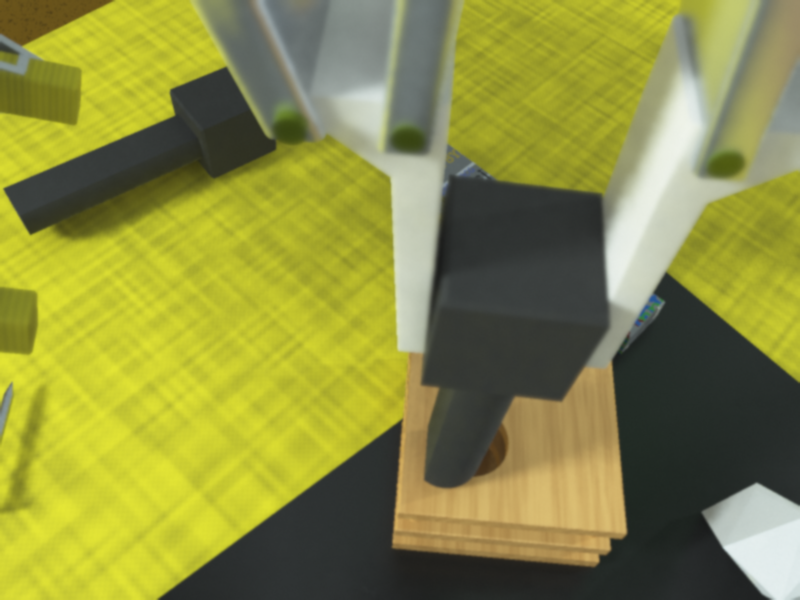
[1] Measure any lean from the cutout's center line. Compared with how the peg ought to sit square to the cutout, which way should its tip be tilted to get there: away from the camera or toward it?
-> Toward it

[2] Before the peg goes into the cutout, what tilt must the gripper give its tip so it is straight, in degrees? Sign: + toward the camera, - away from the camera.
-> +2°

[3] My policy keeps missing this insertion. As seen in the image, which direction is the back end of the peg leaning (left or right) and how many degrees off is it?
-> Right, 2 degrees

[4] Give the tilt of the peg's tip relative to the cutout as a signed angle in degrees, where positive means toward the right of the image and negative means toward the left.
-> -2°

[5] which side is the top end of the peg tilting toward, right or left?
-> right

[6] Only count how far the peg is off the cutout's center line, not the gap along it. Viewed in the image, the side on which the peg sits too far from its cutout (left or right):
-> Left

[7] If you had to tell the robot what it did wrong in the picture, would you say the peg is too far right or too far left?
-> I'd say it's too far left.

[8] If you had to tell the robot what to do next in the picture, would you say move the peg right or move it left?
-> I'd say move it right.

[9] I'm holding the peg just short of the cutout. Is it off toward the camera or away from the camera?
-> It's off toward the camera.

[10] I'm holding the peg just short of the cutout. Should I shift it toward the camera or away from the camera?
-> I should shift it away from the camera.
